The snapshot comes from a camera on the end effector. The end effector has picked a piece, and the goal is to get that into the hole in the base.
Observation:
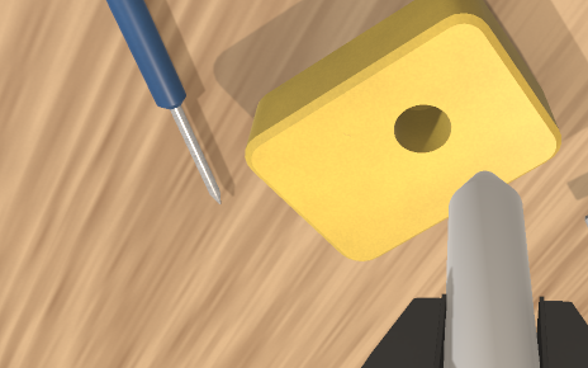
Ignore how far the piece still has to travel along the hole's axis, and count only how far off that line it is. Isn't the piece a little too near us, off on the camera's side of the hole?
Yes
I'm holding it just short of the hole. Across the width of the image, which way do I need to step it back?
To the left.
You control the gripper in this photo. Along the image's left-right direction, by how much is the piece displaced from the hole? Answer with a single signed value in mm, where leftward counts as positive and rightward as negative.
-13 mm
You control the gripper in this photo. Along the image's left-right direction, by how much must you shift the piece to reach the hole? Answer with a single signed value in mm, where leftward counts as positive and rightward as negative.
+13 mm
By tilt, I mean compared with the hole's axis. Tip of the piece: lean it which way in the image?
Left
